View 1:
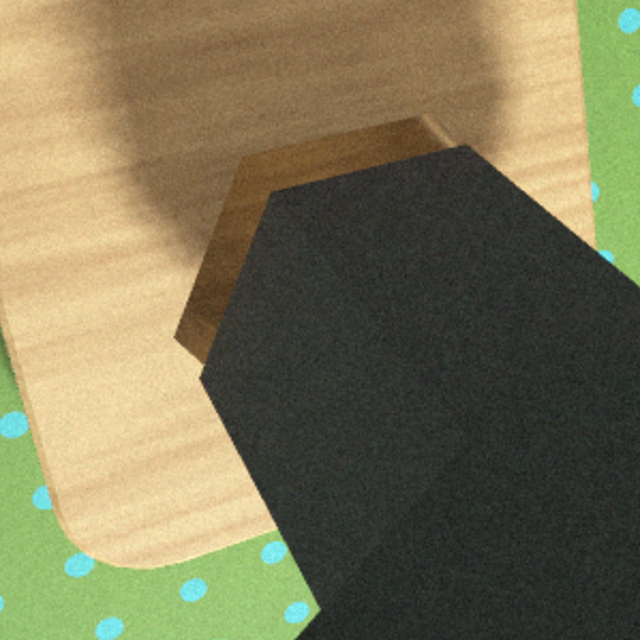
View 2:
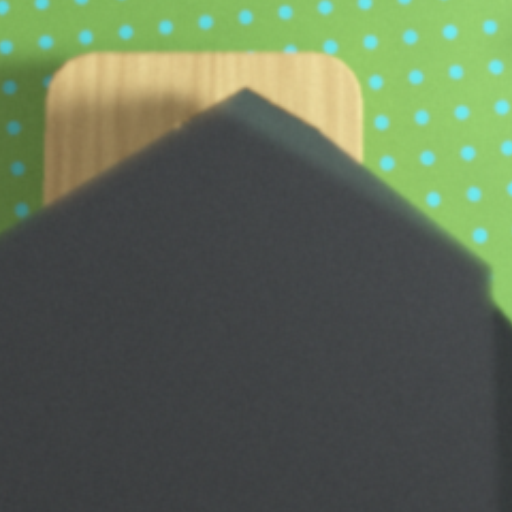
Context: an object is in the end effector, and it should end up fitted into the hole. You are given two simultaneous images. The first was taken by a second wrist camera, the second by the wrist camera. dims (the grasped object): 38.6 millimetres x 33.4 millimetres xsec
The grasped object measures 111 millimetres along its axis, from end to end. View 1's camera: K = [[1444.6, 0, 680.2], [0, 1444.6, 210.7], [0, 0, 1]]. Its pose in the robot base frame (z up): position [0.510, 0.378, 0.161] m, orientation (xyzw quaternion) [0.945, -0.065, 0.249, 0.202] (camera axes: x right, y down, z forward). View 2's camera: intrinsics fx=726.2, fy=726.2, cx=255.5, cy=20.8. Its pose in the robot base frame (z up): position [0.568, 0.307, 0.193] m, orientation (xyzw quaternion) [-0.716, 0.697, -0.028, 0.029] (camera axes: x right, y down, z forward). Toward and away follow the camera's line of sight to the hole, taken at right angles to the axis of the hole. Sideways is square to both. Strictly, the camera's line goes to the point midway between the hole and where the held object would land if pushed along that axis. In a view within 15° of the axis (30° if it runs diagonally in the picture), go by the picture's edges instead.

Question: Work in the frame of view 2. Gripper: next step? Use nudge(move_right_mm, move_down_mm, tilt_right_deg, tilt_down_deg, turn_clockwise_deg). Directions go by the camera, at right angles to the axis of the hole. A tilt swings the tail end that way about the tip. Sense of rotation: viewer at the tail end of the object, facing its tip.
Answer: nudge(0.0, 0.0, 0, 0, 0)
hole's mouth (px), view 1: (364, 284)
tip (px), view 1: (394, 320)
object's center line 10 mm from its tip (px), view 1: (430, 364)
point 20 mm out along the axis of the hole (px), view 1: (433, 367)
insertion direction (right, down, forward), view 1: [-0.50, -0.35, 0.80]
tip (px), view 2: (245, 178)
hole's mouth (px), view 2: (245, 173)
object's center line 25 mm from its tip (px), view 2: (243, 198)
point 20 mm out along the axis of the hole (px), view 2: (244, 186)
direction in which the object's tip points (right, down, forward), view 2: [0.00, 0.08, 1.00]
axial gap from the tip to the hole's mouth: 9.3 mm
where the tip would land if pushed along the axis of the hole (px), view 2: (245, 173)
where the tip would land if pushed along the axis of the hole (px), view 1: (364, 284)
